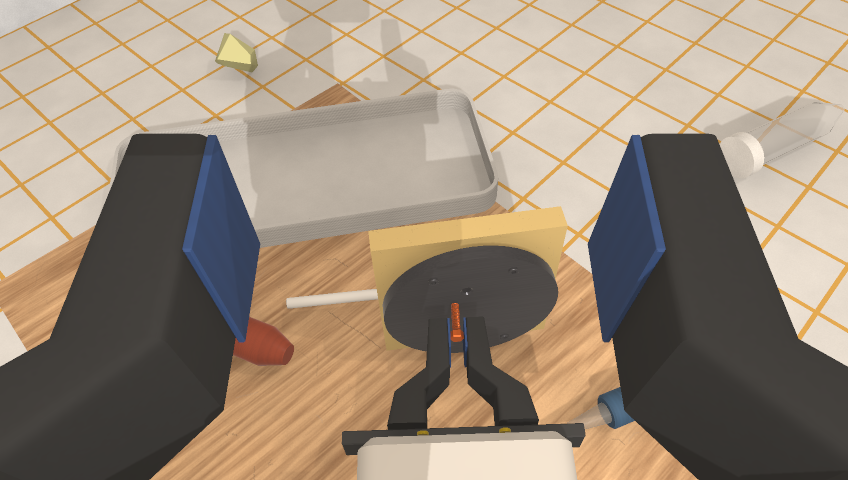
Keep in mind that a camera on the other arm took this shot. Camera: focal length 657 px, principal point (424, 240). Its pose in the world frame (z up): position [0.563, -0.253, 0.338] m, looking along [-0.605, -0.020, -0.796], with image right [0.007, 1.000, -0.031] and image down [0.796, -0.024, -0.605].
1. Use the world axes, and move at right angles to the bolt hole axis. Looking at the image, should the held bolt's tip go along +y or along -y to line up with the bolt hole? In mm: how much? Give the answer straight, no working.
+y, 6.1 mm

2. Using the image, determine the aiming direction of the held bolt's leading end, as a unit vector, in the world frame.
[-1.00, -0.02, 0.03]

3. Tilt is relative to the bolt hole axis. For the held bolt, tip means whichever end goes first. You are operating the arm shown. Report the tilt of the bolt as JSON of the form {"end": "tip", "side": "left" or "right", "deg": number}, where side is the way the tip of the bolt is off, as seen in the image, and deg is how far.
{"end": "tip", "side": "right", "deg": 7}

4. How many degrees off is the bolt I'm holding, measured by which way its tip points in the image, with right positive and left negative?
7°

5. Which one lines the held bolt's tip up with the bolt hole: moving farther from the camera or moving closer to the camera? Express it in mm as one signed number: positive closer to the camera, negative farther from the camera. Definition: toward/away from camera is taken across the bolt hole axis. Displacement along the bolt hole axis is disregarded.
6.2

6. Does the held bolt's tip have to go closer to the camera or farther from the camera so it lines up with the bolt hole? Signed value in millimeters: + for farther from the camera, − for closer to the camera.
-6.2

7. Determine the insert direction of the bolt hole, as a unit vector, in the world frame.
[-0.99, -0.13, 0.00]

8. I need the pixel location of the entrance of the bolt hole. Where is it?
(466, 291)

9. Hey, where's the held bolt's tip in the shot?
(454, 304)

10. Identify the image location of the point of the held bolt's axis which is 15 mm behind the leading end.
(456, 332)

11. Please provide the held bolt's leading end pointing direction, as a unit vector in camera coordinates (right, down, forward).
[-0.03, -0.81, 0.58]

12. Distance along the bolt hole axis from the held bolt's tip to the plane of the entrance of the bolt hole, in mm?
2.2 mm

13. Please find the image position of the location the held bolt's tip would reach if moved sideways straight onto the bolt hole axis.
(467, 295)

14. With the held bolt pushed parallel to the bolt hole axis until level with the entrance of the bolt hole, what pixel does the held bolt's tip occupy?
(454, 300)

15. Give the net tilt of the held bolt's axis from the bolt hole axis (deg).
7 degrees
